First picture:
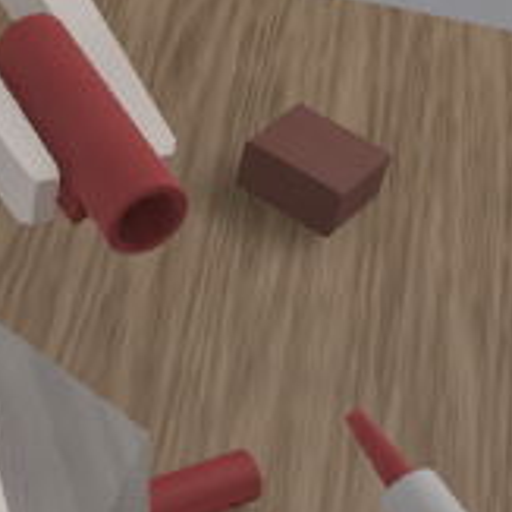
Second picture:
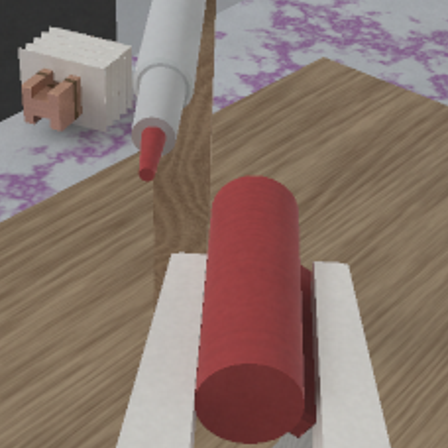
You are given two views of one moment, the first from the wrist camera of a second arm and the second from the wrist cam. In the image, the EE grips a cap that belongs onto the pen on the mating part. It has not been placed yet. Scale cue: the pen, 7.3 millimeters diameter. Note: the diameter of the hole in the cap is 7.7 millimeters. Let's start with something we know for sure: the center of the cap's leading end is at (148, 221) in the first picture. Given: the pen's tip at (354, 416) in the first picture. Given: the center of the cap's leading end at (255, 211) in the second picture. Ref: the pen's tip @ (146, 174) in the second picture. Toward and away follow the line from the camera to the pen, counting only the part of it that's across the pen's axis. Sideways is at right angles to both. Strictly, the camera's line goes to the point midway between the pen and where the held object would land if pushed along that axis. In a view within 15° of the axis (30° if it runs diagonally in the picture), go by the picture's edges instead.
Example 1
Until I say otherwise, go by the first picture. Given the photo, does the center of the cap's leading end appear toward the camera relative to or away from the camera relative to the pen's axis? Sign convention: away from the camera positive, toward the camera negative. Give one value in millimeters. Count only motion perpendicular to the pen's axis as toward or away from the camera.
-17.6
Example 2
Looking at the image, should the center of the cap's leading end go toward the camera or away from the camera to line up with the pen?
Away
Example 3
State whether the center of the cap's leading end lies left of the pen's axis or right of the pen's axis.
Left
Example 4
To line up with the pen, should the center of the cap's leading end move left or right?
Right
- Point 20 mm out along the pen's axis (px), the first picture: (266, 294)
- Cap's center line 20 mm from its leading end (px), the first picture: (74, 113)
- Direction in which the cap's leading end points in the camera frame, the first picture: [0.37, 0.71, -0.59]
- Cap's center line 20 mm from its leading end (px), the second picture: (252, 316)
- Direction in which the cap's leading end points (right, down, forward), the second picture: [-0.08, -0.63, 0.77]
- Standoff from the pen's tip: 25.1 mm
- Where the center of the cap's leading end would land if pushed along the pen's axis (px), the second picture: (258, 113)
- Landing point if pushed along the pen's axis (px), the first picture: (256, 379)
